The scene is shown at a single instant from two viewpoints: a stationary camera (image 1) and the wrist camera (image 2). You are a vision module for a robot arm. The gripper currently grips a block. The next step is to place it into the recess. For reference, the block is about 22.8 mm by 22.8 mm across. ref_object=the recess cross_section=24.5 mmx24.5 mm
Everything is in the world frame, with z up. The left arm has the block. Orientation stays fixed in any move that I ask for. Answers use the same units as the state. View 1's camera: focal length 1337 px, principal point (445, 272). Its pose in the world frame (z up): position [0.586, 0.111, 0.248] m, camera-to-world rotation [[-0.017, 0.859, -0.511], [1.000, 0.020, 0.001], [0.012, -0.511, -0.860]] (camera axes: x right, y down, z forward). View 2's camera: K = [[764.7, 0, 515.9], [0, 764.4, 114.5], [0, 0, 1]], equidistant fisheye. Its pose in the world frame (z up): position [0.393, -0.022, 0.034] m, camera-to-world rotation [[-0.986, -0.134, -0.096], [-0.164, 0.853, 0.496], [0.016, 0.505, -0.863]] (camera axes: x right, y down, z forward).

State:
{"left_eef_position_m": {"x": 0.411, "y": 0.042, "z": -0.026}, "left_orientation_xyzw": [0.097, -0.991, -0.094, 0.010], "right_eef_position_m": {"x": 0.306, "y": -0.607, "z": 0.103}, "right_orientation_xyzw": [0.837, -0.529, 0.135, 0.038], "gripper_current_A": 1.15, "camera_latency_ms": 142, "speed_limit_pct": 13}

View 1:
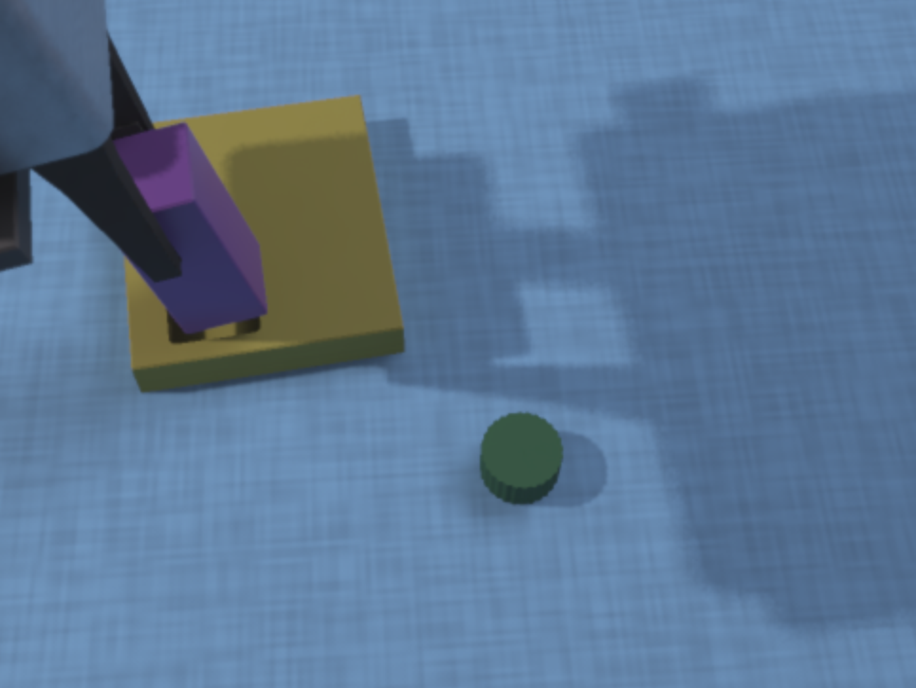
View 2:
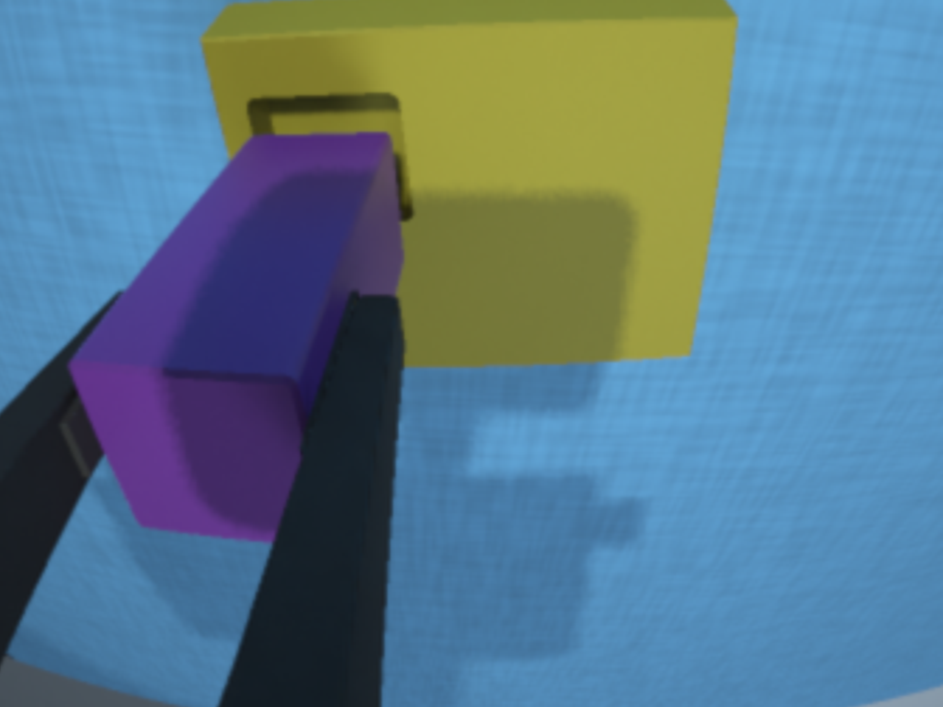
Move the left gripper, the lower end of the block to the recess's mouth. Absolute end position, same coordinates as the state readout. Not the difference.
{"x": 0.411, "y": 0.038, "z": -0.031}
